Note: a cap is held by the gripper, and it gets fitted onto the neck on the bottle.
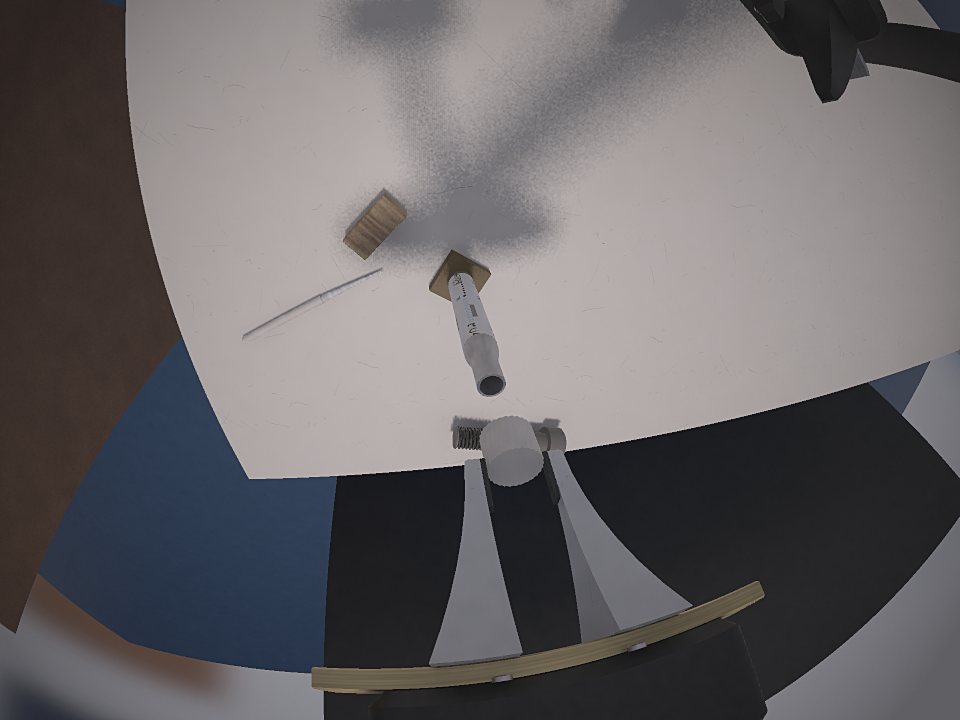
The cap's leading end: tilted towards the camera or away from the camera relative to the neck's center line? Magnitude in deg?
0°
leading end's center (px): [506, 435]
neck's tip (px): [491, 385]
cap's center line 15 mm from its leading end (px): [515, 465]
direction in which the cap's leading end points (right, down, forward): [-0.16, -0.55, 0.82]
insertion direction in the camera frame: [-0.16, -0.55, 0.82]
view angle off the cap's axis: 46°
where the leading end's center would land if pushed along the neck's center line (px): [491, 386]
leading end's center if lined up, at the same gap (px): [506, 435]
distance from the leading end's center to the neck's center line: 0.2 mm
